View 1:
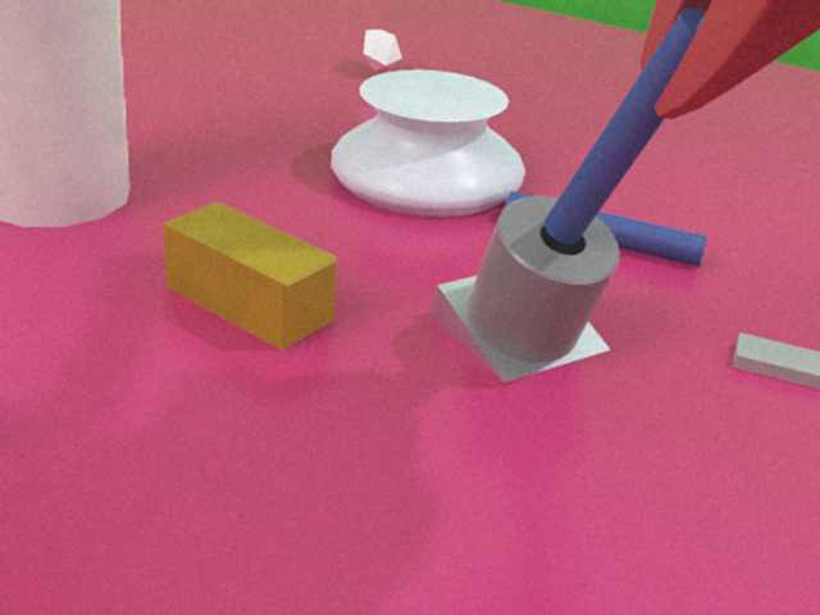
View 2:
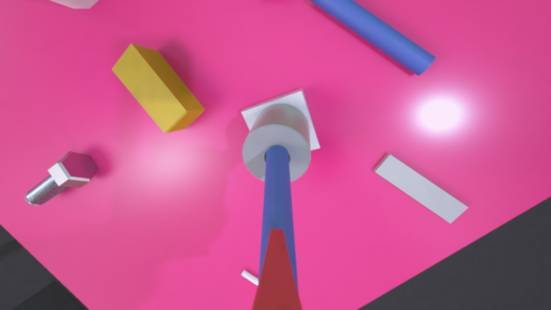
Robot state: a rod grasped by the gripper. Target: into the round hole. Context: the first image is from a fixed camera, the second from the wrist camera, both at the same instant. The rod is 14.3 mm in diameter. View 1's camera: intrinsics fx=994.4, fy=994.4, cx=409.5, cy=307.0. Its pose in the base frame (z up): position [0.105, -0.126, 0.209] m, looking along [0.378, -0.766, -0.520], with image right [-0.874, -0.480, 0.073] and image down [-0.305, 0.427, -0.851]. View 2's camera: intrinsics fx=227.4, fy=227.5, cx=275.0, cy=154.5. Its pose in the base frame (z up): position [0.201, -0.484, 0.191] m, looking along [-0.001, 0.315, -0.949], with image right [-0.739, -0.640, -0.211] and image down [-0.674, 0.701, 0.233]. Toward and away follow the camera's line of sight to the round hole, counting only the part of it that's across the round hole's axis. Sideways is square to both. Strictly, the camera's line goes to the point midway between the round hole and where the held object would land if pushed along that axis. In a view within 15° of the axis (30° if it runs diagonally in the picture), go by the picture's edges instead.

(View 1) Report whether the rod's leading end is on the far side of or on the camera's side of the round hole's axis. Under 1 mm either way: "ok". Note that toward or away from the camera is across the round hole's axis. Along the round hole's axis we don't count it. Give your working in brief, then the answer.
View 1: tip at [562, 228], round hole at [563, 238]
View 2: tip at [277, 154], round hole at [277, 158]
Let g be the gap along the axis, d the offset away from view 1's camera, and s the offset to the right in view 1
s ≈ -1.6 mm
In view 1 it looks 3.0 mm out along the axis: 0.79 g + 0.62 d = 3.0
In view 2 it looks -2.6 mm out along the axis: 0.52 g - 0.8 d + 0.29 s = -2.6
Solving: g = 1.1 mm, d = 3.4 mm
Answer: Far side
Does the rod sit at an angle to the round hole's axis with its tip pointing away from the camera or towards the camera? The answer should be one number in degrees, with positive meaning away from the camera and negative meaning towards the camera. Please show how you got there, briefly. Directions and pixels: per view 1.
Tip at [562, 228]
50 mm back along its center line: [631, 128]
If it were straight, that would be at [612, 116]
The difference has a component of 2.5 px towards the camera
At about 1.64 px/mm, that's 2.5 / 1.64 = 1.5 mm
Its rear end leans asin(1.5 / 50) = 2° that way, so its tip points away from the camera
Answer: 2
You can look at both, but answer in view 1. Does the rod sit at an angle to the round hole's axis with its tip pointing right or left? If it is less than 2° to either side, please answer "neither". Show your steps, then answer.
Tip at [562, 228]
50 mm back along its center line: [631, 128]
If it were straight, that would be at [612, 116]
The difference has a component of 21.3 px right
At about 3.11 px/mm, that's 21.3 / 3.11 = 6.8 mm
Its rear end leans asin(6.8 / 50) = 8° that way, so its tip points left
Answer: Left
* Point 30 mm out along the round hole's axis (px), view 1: [592, 174]
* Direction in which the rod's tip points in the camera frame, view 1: [-0.33, 0.59, 0.74]
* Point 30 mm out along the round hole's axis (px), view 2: [271, 186]
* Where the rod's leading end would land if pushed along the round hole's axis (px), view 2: [277, 153]
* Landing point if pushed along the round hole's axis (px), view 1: [561, 231]
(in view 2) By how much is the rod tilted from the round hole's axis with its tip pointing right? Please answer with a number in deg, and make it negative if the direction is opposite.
-7
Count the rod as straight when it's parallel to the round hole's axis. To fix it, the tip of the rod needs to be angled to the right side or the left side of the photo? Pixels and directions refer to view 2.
It needs to be angled to the right side.
